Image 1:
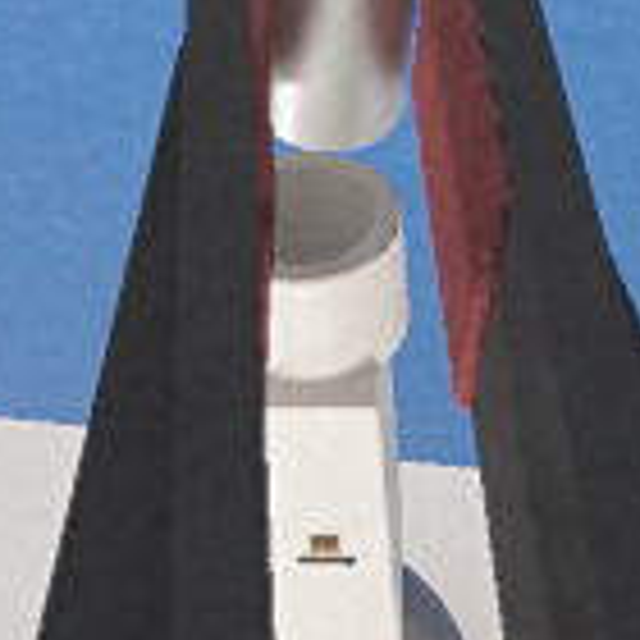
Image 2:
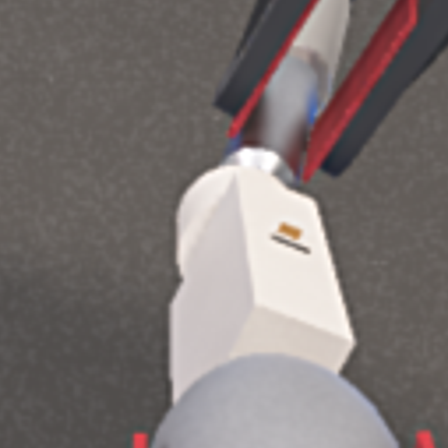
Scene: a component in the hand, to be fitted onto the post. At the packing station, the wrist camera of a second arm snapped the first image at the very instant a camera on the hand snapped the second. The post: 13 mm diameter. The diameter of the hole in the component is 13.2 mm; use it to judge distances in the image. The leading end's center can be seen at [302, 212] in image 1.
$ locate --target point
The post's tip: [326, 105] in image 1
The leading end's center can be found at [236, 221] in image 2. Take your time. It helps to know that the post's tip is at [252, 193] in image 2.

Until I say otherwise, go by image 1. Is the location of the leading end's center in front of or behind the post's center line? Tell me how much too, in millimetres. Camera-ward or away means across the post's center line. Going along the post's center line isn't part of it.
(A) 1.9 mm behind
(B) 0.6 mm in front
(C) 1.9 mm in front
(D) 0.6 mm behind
C

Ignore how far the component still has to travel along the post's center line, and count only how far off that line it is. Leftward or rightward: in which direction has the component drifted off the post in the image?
Leftward

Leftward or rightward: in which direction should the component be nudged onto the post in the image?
Rightward

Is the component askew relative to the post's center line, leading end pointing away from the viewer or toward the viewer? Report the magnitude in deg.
Away, 12 degrees

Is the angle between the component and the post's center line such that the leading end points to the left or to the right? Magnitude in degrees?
Left, 8 degrees
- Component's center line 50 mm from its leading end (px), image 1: [343, 572]
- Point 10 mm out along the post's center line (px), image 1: [321, 177]
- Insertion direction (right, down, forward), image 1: [-0.01, -0.72, -0.70]
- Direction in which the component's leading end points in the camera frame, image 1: [-0.12, -0.85, -0.52]
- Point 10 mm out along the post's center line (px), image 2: [242, 225]
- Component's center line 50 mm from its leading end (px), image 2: [259, 390]
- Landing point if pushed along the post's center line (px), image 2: [249, 179]
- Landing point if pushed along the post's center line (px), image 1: [308, 121]

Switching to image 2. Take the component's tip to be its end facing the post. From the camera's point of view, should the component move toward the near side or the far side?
Toward the far side.

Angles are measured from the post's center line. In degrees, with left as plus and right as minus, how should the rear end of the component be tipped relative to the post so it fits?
+10°

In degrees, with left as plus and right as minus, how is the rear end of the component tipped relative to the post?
-10°
